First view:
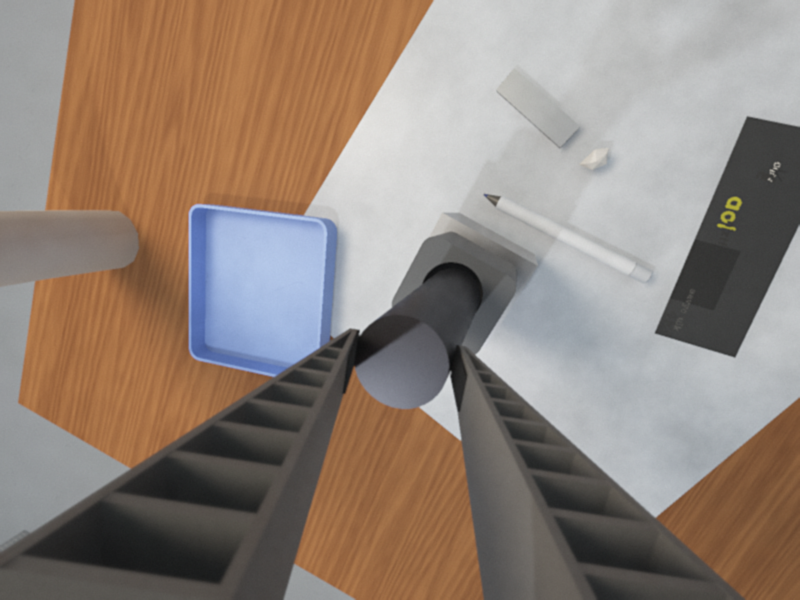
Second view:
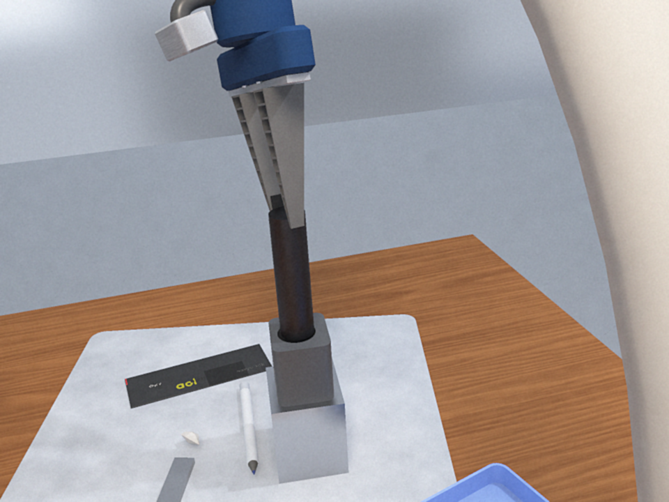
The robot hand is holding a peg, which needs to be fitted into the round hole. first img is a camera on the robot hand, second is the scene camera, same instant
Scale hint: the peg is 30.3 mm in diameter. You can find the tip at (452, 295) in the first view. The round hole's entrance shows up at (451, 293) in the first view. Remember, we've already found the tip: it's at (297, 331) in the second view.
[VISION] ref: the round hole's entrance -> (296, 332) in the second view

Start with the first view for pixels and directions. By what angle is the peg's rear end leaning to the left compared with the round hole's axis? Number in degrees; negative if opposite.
0
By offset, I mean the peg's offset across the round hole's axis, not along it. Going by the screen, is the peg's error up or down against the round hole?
The error is down on the screen.
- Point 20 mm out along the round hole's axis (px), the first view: (445, 299)
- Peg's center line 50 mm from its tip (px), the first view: (436, 316)
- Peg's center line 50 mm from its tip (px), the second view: (292, 281)
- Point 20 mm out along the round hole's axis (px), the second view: (294, 312)
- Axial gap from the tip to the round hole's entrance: 0.3 mm
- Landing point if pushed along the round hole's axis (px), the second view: (297, 331)
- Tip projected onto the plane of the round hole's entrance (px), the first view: (452, 295)
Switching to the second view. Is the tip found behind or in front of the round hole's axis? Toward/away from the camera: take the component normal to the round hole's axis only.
Behind
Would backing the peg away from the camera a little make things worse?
Yes
